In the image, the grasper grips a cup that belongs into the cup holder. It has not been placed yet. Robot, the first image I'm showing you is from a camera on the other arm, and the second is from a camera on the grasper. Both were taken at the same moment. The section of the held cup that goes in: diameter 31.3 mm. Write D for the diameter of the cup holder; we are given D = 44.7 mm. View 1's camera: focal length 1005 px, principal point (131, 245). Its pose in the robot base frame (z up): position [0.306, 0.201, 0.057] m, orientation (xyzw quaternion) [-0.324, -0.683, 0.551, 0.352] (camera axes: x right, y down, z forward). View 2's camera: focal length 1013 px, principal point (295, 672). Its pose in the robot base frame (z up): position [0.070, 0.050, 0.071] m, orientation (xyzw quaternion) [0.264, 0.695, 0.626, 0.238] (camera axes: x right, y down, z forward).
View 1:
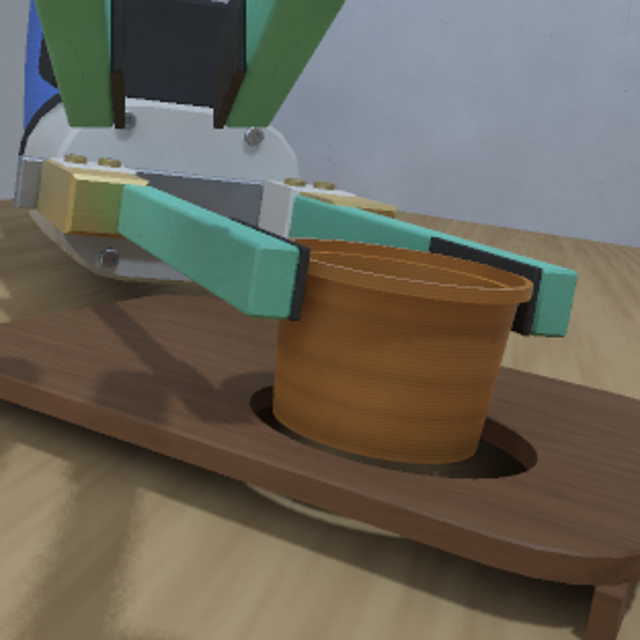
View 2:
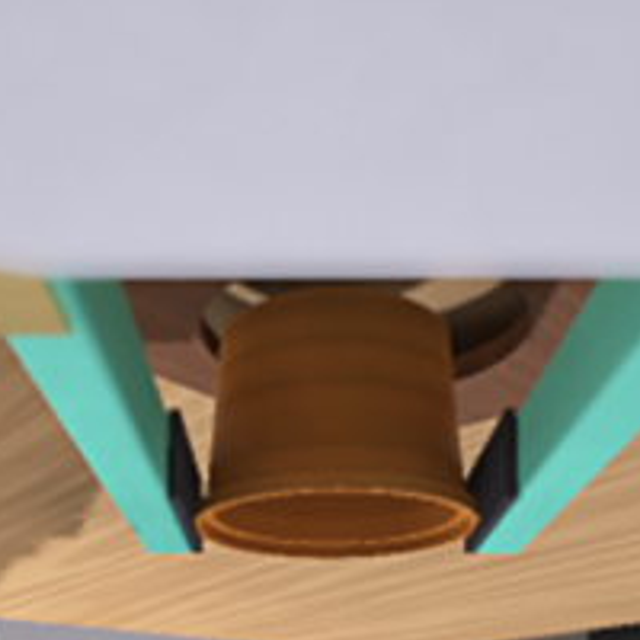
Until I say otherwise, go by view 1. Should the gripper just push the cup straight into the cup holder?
Yes. It's lined up and straight, so push it straight in.
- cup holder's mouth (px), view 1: (388, 424)
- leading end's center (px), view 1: (372, 426)
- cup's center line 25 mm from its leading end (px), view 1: (398, 270)
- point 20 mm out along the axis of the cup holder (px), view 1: (409, 302)
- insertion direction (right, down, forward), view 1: [-0.12, 0.98, 0.14]
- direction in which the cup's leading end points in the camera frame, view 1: [-0.13, 0.98, 0.14]
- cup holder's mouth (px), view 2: (364, 335)
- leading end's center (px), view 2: (334, 342)
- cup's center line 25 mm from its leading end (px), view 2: (335, 519)
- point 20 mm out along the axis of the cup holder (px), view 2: (365, 477)
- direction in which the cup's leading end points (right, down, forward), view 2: [0.00, -0.99, 0.10]
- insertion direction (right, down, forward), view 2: [0.00, -0.99, 0.10]
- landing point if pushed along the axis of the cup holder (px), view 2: (334, 340)
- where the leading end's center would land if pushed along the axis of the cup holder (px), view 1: (372, 427)

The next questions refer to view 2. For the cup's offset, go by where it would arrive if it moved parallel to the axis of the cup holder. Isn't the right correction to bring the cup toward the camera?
Yes
